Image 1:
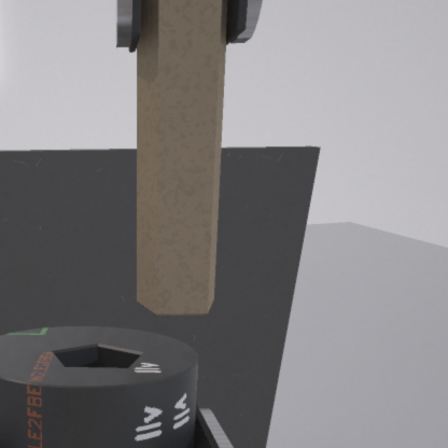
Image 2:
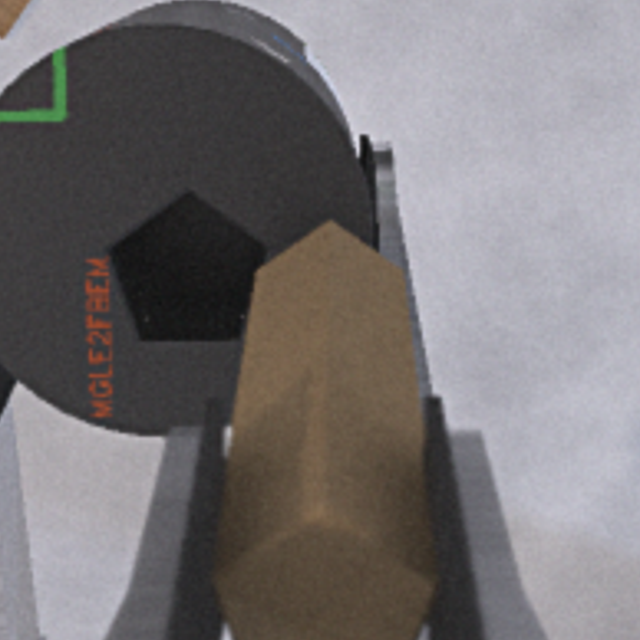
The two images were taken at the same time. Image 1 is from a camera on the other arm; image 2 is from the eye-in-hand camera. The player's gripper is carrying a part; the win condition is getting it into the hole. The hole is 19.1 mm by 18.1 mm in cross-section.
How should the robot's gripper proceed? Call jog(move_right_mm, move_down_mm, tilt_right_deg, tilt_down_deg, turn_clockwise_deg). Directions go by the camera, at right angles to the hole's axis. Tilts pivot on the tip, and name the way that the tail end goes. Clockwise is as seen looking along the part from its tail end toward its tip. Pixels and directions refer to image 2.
jog(-16.5, 0.6, 2, -6, 0)
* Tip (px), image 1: [176, 306]
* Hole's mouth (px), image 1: [97, 355]
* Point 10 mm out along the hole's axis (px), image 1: [97, 309]
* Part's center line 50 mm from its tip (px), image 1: [183, 35]
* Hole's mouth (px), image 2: [188, 276]
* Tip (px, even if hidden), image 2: [330, 291]
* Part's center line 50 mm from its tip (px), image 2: [326, 502]
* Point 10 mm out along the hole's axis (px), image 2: [182, 295]
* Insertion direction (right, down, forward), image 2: [-0.02, -0.18, 0.98]
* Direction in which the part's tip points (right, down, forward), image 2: [0.01, -0.29, 0.96]
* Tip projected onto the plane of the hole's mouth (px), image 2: [327, 270]
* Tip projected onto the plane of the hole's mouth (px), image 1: [174, 356]
